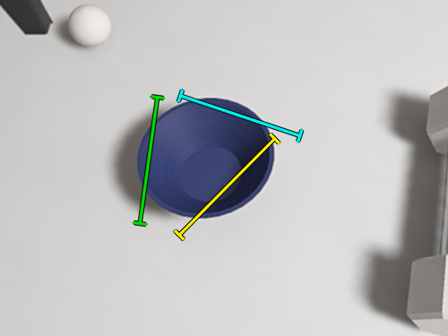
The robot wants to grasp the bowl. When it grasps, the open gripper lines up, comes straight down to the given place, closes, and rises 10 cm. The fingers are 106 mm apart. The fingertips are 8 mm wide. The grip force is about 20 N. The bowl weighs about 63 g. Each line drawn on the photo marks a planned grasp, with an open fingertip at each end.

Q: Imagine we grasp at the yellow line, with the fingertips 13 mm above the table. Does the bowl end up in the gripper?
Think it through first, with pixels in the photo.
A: Open fingertips: (179, 235) and (274, 138)
Way in: clear.
The fingers overlap it by 23 mm from their tips.
Width at the pads: 93 mm
Once gripped, the pads press on it about 20° from head-on.
Weight: about 63 g
Center of mass: (209, 166), 21 mm horizontally from the middle of where it's gripped
The pads can hold that.
Answer: Yes.
